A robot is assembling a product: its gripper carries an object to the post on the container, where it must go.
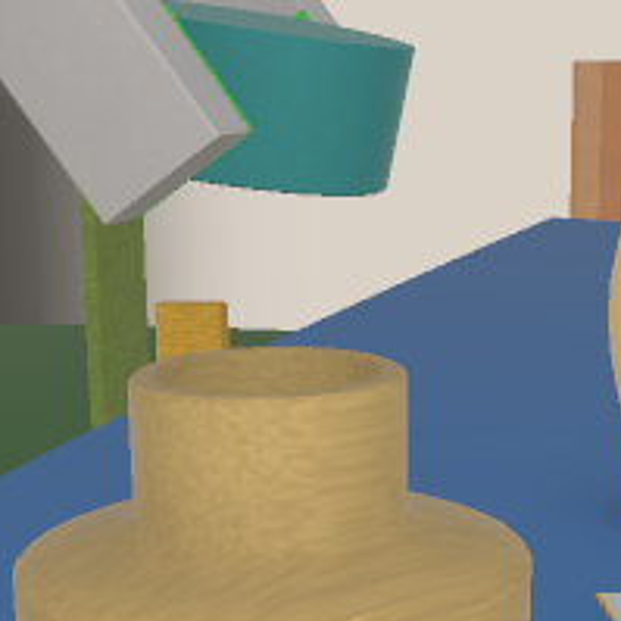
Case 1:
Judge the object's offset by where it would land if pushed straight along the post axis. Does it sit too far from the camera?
Yes.
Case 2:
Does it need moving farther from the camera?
No.
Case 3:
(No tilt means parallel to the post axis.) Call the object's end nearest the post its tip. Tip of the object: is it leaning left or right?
Left.
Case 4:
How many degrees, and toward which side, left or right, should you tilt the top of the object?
11 degrees, left
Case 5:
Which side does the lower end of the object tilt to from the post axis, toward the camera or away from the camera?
away
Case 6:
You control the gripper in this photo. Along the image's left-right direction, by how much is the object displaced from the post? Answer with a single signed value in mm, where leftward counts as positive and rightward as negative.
+4 mm
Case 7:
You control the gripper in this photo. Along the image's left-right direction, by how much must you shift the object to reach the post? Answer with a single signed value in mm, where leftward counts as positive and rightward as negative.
-4 mm
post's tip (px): [267, 370]
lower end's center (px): [225, 160]
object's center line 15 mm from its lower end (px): [245, 41]
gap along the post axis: 26 mm
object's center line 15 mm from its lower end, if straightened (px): [222, 40]
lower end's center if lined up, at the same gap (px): [262, 162]
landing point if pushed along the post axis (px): [230, 364]
